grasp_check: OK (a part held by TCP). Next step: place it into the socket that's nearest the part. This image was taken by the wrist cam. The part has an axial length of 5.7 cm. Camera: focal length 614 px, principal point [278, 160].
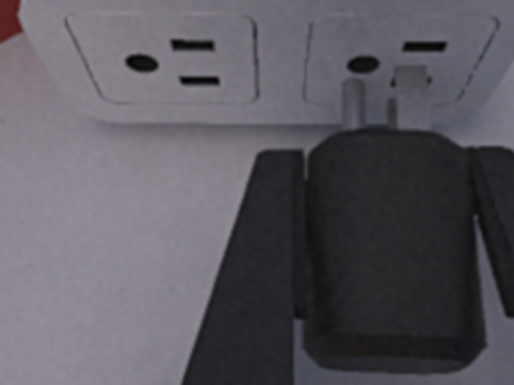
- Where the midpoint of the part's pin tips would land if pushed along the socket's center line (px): [380, 80]
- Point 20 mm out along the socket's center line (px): [400, 153]
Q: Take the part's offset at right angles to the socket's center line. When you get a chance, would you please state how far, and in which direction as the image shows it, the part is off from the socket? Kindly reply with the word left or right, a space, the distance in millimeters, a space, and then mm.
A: left 2.6 mm
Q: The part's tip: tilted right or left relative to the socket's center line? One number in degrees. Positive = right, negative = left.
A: +2
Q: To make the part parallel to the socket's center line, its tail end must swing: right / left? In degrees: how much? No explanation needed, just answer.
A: 2° right
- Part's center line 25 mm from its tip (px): [384, 192]
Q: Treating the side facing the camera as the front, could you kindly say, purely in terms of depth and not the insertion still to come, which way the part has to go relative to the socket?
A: Toward the front
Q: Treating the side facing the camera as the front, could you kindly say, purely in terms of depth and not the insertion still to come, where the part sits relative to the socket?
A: Behind it
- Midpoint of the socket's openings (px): [392, 65]
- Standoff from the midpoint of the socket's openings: 0.5 mm
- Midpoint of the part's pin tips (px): [381, 82]
